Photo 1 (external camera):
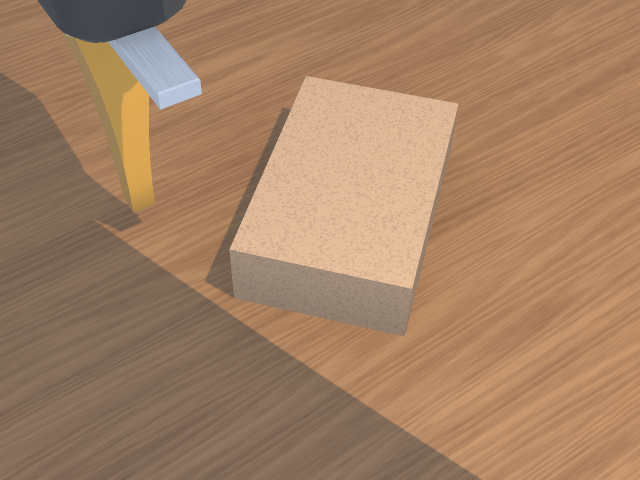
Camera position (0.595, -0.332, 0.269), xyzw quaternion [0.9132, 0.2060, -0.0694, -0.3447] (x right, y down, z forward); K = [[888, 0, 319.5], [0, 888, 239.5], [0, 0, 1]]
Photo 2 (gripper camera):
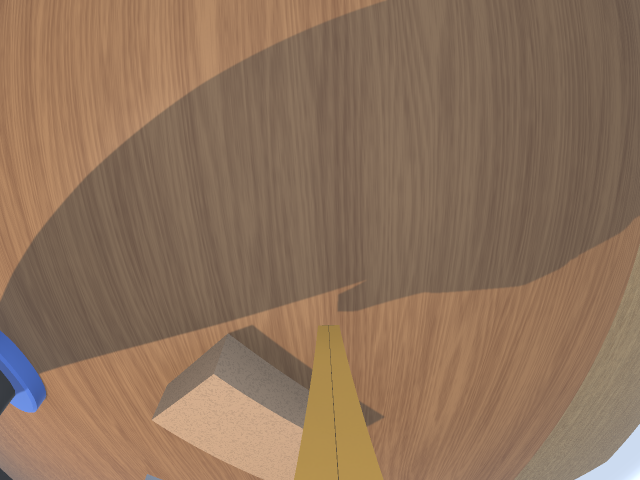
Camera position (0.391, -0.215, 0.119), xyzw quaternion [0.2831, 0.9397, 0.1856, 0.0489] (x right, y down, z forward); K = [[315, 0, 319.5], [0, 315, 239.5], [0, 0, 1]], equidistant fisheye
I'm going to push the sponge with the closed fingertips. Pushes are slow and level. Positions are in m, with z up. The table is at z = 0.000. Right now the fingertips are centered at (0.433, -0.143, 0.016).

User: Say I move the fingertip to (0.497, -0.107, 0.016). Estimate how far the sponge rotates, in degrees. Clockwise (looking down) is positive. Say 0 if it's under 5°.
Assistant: 0

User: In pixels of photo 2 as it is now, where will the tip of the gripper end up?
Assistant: (265, 420)

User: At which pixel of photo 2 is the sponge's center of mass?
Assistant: (260, 426)

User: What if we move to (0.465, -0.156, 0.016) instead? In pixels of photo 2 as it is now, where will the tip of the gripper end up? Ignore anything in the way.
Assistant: (250, 344)

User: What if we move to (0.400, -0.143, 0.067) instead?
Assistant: (439, 391)

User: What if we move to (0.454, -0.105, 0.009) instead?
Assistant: (333, 388)

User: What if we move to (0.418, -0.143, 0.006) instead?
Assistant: (355, 302)

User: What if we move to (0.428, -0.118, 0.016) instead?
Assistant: (367, 361)
